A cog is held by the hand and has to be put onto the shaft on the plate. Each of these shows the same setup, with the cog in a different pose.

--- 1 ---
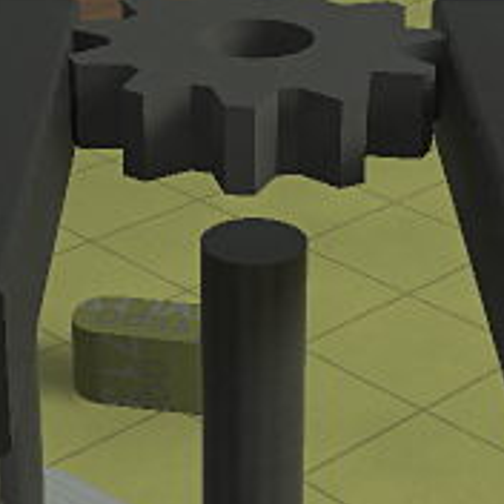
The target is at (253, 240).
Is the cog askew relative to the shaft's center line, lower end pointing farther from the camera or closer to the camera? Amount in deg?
0.0°

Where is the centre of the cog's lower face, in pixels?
(254, 119)

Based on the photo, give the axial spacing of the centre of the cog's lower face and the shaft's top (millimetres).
11.4

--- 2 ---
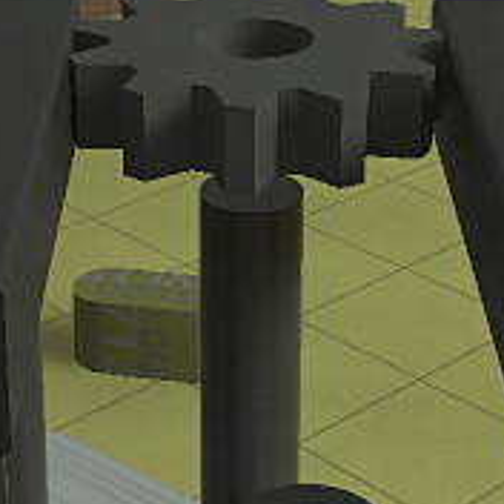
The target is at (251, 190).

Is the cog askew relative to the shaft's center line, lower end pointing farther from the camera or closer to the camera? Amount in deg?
0.0°

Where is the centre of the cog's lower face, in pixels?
(254, 119)

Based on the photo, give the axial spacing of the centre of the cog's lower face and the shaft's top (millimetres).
8.7

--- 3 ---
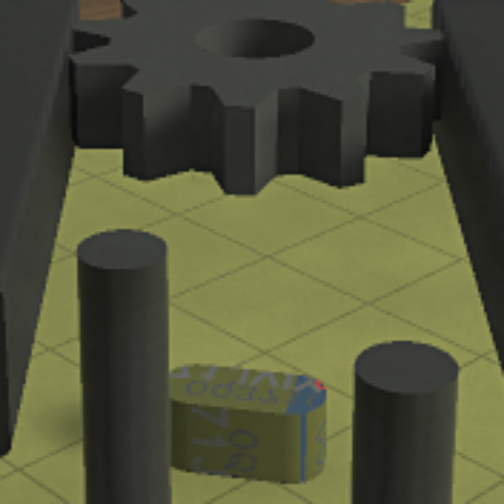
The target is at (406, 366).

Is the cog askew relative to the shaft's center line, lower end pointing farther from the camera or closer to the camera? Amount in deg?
0.0°

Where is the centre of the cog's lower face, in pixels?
(254, 119)

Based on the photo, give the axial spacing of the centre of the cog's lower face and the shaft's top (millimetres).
24.1

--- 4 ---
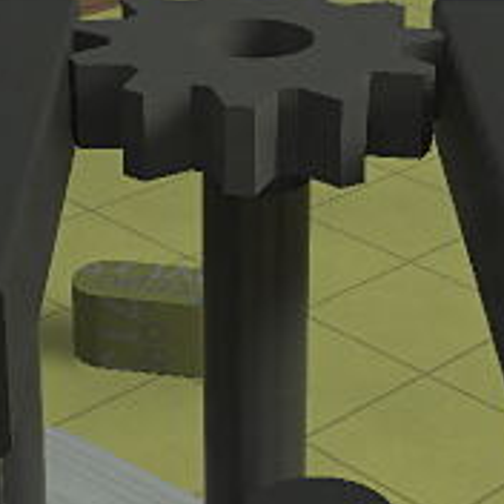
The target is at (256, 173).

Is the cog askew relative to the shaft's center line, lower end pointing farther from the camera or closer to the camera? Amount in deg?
0.0°

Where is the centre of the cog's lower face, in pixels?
(254, 119)

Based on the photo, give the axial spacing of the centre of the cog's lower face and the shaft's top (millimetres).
5.1

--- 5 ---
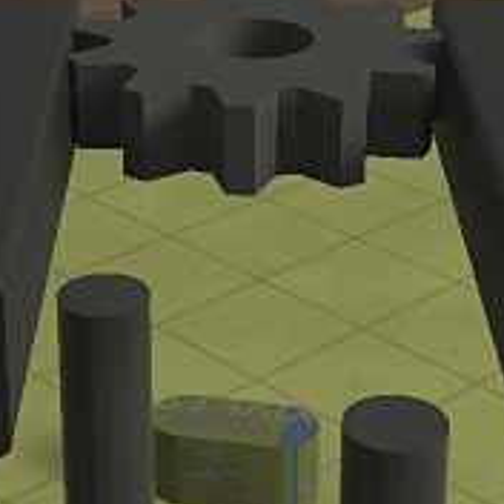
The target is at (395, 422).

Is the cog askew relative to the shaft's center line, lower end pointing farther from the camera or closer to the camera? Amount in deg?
0.0°

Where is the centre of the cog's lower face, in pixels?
(254, 119)

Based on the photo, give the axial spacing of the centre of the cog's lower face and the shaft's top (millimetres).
25.9

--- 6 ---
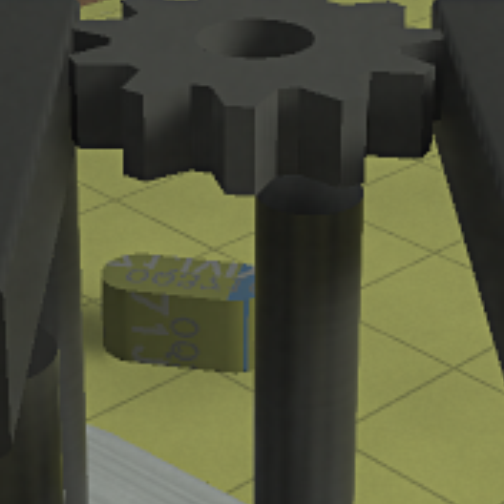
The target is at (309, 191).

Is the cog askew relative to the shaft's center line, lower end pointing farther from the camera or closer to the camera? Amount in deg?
1.1° closer

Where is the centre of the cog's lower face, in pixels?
(254, 119)

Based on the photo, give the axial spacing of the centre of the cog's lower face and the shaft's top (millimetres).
6.6

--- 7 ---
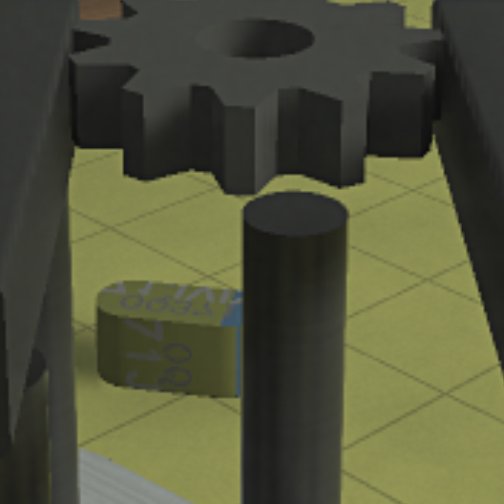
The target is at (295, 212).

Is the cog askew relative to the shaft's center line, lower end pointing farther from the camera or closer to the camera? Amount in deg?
0.0°

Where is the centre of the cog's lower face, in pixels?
(254, 119)

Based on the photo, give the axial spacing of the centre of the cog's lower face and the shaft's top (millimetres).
9.6

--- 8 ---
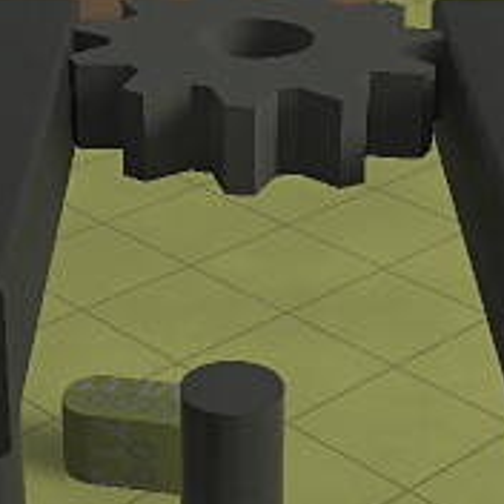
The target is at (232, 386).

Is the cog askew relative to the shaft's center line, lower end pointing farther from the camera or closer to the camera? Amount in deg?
0.0°

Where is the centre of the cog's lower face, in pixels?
(254, 119)

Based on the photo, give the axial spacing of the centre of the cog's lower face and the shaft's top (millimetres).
25.2
